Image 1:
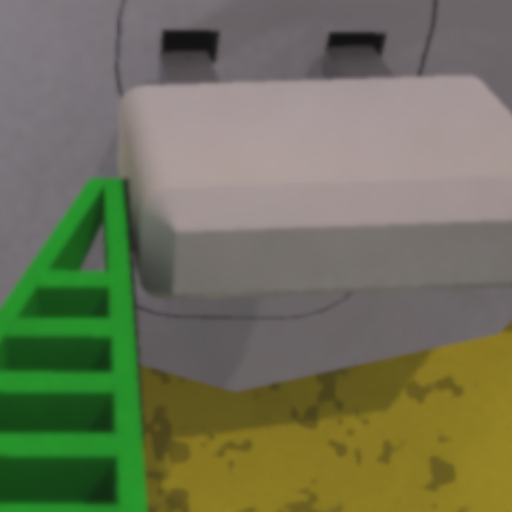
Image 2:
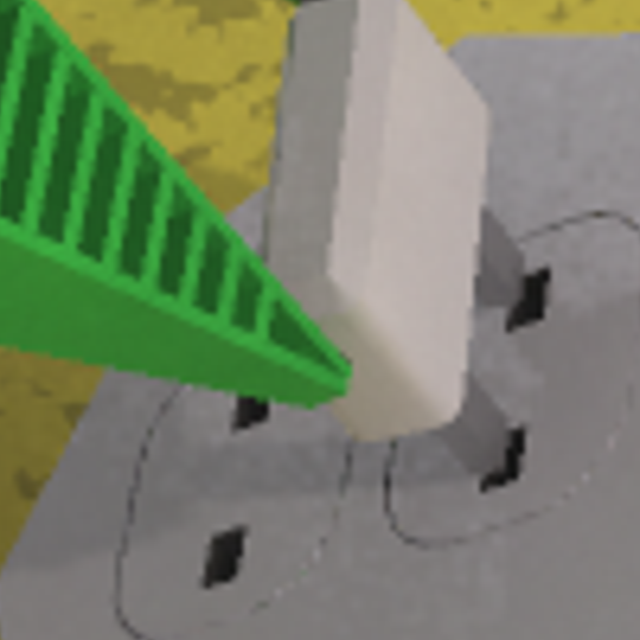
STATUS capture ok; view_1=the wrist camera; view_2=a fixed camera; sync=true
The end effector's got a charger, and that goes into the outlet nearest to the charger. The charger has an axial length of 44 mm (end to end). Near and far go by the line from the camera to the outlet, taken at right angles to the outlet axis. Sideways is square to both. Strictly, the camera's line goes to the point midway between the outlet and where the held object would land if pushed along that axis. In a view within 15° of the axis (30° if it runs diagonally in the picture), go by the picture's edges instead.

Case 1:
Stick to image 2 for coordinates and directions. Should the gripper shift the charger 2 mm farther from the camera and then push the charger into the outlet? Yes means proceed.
No. That move goes the wrong way. Tilt the charger's tail end 5.7° down in the image and 9.9° farther from the camera, pivoting on its tip. Shift the charger 2 mm closer to the camera. Then push it straight in.
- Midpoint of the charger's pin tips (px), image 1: [263, 60]
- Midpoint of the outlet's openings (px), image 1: [271, 47]
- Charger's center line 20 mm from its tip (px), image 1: [302, 134]
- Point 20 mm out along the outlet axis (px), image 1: [296, 145]
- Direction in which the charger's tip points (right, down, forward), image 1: [-0.03, -0.45, 0.89]
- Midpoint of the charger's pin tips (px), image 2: [500, 366]
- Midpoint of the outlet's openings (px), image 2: [516, 378]
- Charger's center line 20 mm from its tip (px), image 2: [417, 264]
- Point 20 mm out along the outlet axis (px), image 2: [404, 275]
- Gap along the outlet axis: 1 mm
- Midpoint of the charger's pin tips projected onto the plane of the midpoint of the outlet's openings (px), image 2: [507, 373]
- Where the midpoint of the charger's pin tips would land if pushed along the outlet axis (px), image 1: [262, 55]
